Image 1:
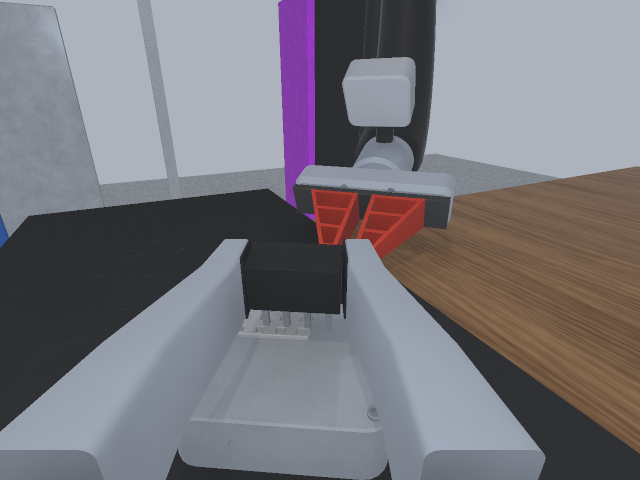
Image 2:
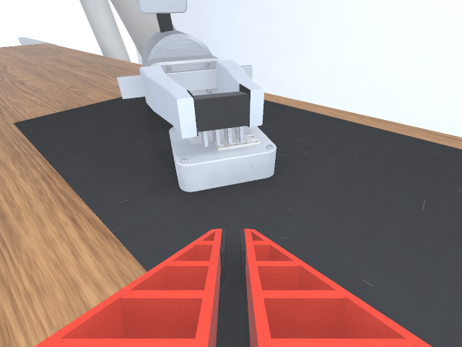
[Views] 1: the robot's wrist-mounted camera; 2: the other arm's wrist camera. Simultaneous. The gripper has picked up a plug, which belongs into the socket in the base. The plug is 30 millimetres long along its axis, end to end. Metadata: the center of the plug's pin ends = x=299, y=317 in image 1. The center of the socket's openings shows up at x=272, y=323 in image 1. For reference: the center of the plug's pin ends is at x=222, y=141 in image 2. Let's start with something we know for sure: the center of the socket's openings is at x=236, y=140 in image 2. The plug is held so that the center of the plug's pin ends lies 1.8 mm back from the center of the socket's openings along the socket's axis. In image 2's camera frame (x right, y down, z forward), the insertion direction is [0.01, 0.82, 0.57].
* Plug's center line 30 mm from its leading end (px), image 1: x=295, y=255
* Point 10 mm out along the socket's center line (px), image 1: x=270, y=301
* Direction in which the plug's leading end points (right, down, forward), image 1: [0.01, 0.85, 0.53]
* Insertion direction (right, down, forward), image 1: [0.00, 0.92, 0.39]
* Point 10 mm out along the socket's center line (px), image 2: x=236, y=127
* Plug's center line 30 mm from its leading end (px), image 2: x=219, y=95
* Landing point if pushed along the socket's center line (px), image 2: x=222, y=144
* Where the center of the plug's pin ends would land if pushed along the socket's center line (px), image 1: x=299, y=321
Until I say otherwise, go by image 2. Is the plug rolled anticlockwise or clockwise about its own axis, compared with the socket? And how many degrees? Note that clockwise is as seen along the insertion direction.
Clockwise, 0.6°
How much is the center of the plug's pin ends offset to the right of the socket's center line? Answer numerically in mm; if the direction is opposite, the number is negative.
-9.6
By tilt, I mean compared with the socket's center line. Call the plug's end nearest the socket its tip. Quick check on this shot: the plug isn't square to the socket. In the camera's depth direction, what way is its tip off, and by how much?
Toward the camera, 8.9°
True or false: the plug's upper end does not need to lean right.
false
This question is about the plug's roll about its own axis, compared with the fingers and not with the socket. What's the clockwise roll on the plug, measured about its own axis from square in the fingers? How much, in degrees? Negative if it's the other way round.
5.2
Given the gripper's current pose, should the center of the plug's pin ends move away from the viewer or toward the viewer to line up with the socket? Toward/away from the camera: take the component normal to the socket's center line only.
Away
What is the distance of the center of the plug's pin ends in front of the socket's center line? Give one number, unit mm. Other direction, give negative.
4.6
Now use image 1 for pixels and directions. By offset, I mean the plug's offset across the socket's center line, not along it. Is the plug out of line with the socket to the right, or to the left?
right
